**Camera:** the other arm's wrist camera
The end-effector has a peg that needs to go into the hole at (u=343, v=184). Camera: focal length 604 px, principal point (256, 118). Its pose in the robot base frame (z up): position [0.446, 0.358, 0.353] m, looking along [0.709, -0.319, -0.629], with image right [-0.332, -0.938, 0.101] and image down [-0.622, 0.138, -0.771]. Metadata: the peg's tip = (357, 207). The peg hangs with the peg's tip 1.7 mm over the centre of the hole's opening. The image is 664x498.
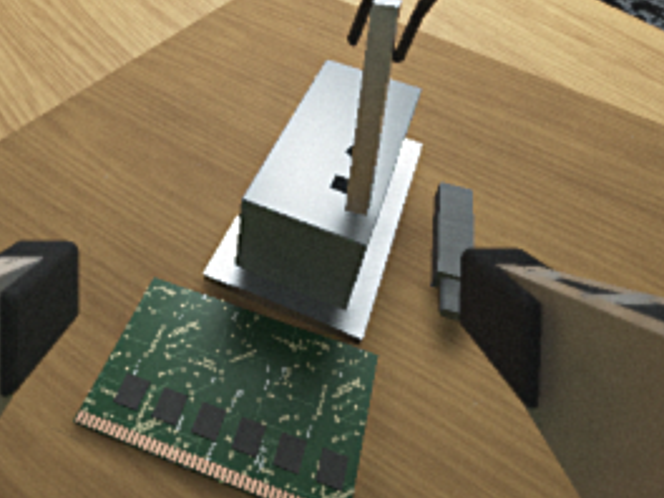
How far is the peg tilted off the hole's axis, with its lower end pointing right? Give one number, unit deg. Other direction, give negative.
+7

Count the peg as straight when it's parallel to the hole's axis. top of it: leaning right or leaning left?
left

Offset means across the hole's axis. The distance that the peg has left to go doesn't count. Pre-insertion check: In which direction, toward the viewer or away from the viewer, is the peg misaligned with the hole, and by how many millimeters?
Toward the viewer, 11.1 mm

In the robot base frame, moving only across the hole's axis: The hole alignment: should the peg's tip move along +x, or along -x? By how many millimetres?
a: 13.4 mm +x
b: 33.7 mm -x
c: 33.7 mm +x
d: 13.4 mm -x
a

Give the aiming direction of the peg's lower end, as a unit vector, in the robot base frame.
[-0.24, 0.03, -0.97]

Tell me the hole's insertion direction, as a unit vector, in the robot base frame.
[0.00, 0.00, -1.00]

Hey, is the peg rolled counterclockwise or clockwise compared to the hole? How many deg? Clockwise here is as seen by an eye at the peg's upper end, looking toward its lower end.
Unclear from this view: probably between 14° clockwise and 26° counterclockwise. I'd look again from closer, or from another side.

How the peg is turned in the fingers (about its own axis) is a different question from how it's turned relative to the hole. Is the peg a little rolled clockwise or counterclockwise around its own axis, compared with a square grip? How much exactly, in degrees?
Unclear from this view: probably between 17° clockwise and 23° counterclockwise. I'd look again from closer, or from another side.

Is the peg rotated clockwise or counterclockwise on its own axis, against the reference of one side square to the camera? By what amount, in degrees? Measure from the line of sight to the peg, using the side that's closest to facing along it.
Can't tell exactly from this view: somewhere between 25° clockwise and 15° counterclockwise. I'd look again from closer, or from another side.

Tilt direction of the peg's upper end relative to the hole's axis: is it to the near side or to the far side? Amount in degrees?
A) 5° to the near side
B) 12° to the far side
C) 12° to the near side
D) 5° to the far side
B

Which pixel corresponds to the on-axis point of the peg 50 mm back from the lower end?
(375, 81)

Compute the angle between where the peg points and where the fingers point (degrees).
18°

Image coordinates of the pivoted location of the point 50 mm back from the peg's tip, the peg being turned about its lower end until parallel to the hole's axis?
(390, 100)
